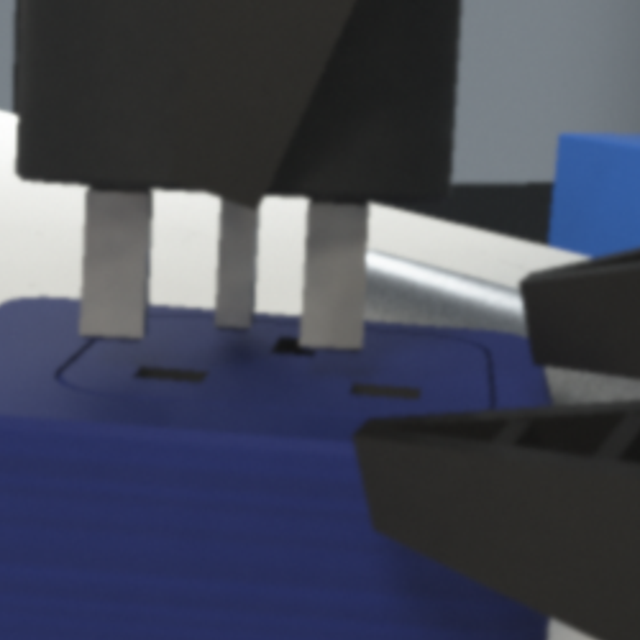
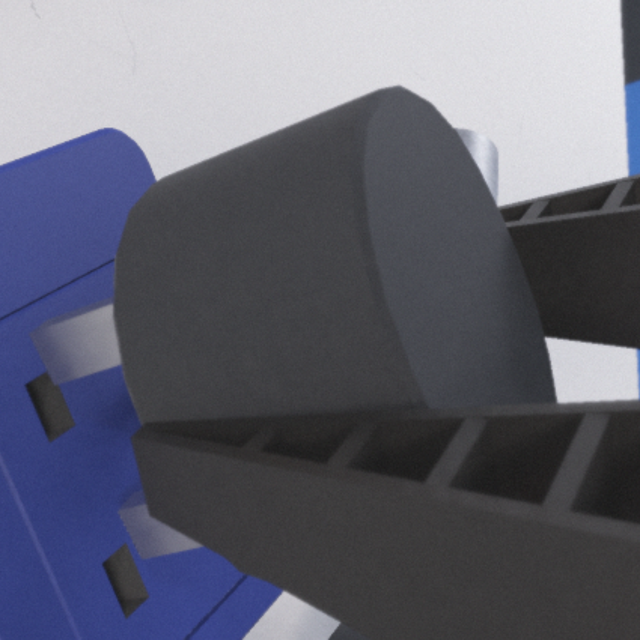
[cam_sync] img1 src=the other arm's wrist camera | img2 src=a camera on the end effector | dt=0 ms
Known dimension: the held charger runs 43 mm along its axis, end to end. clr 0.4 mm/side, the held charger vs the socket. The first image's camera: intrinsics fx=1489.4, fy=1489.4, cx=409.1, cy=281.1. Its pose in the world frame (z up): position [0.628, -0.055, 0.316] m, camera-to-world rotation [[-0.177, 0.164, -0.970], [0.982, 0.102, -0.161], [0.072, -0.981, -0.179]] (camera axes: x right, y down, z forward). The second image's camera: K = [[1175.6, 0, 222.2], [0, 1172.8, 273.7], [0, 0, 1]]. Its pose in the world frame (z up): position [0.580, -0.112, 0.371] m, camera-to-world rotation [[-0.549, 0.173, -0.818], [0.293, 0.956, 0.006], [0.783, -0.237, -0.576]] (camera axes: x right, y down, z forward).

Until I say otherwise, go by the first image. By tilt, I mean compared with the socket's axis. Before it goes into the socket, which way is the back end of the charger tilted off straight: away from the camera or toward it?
The back end is tilted 7° away from the camera.
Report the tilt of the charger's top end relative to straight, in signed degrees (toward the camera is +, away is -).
-7°
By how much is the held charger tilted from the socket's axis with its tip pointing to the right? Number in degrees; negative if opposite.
0
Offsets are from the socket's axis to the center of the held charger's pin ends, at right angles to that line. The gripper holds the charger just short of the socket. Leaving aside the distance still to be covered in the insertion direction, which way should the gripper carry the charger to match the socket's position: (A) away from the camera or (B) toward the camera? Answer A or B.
B
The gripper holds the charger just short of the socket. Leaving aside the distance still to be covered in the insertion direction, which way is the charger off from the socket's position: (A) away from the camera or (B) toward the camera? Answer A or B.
A
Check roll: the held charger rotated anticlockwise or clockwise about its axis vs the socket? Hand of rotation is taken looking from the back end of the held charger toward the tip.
anticlockwise
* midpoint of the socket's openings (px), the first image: (288, 361)
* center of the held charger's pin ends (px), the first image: (229, 334)
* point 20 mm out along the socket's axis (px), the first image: (299, 177)
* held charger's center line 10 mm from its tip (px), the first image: (234, 242)
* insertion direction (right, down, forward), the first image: [-0.07, 0.98, 0.18]
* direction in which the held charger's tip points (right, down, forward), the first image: [-0.06, 1.00, 0.07]
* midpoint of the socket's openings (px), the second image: (136, 456)
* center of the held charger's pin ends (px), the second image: (130, 403)
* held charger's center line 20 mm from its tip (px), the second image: (275, 360)
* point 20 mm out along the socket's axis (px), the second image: (271, 429)
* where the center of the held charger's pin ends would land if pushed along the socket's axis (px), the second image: (115, 407)
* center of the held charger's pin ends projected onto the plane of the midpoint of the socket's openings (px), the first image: (228, 356)
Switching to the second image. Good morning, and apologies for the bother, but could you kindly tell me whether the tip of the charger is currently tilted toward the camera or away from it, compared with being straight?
Toward
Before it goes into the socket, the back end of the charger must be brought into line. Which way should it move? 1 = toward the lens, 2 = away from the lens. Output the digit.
1
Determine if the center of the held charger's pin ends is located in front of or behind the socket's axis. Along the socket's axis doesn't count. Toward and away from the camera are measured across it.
in front
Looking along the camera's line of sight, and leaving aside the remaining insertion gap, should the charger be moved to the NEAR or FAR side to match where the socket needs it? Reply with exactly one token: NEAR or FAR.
FAR
